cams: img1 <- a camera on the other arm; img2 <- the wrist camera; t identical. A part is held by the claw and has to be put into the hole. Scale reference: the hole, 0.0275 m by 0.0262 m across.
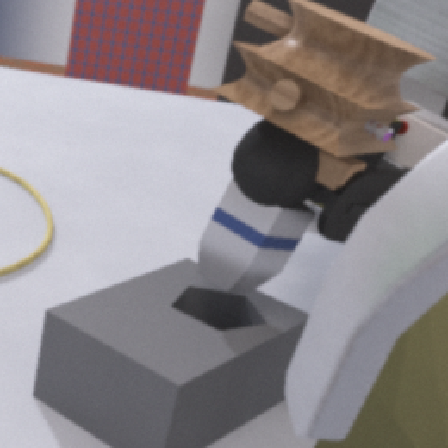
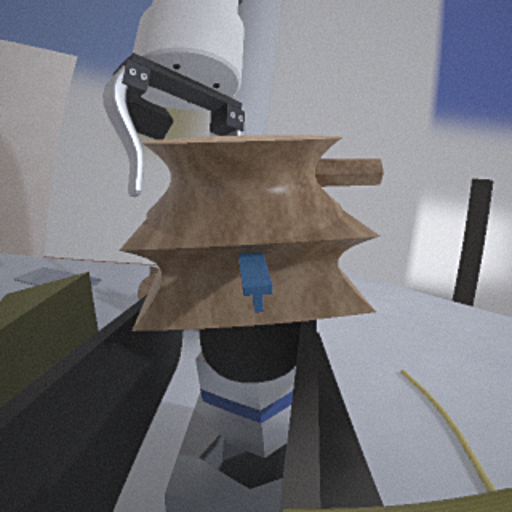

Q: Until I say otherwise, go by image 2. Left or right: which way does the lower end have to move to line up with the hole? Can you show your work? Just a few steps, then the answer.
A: Lower end at (260, 434), hole at (251, 455)
Gap along the axis ≈ 8.2 mm
Pushed straight in, it lands at (257, 458)
Its miss has a component of 6.4 px right
Scale that way ≈ 3.74 px/mm
Offset = 6.4 / 3.74 = 1.7 mm
So: Left
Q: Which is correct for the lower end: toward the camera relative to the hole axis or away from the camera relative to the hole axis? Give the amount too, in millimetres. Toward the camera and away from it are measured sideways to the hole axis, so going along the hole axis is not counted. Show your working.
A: Image 2: lower end at (260, 434), hole at (251, 455)
Image 1: lower end at (222, 279), hole at (218, 308)
Let g be the gap along the axis, d the offset away from image 2's camera, and s the offset to the right in image 2
s ≈ 1.7 mm
In image 2 it looks 5.9 mm out along the axis: 0.8 g + 0.6 d - 0.01 s = 5.9
In image 1 it looks 8.2 mm out along the axis: 0.91 g - 0.36 d + 0.22 s = 8.2
Solving: g = 8.2 mm, d = -1.1 mm
So: Toward, 1.1 mm
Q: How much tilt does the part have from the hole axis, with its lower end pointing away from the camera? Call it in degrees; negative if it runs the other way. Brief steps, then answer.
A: If it were straight, the part would be seen about 56° from end-on
It's seen about 46° from end-on
Its upper end leans 56 - 46 = 10° toward the camera, so its lower end points away from the camera
So: 10
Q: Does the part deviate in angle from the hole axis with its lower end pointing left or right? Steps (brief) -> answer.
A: Lower end at (260, 434)
50 mm back along its center line: (245, 254)
If it were straight, that would be at (286, 247)
The difference has a component of 38.3 px left
At about 4.62 px/mm, that's 38.3 / 4.62 = 8.3 mm
Its upper end leans asin(8.3 / 50) = 10° that way, so its lower end points right
So: Right
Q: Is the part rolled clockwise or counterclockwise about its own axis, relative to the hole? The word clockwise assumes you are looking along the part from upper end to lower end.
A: Counterclockwise
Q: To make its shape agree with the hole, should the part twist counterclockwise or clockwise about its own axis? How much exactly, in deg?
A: Clockwise, 7 degrees
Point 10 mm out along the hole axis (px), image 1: (226, 276)
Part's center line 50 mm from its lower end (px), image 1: (312, 116)
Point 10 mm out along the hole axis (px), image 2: (255, 426)
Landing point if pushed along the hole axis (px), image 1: (215, 304)
